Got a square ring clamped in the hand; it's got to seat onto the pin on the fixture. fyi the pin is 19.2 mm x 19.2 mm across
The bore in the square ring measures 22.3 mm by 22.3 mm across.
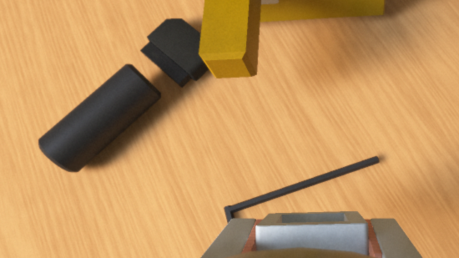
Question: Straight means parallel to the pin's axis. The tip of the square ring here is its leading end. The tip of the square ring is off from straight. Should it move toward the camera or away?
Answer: away

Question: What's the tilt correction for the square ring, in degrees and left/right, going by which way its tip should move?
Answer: 3.6° right

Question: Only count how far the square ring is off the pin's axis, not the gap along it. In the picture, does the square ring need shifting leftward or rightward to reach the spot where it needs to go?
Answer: It needs shifting leftward.

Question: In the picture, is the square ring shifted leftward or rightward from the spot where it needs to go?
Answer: It's shifted rightward.

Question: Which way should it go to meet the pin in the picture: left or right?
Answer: Left

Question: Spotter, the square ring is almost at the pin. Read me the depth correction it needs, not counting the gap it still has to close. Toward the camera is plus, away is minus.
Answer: -19.0 mm

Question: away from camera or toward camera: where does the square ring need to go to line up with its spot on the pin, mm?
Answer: away from camera, 19.0 mm

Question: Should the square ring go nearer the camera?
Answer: No
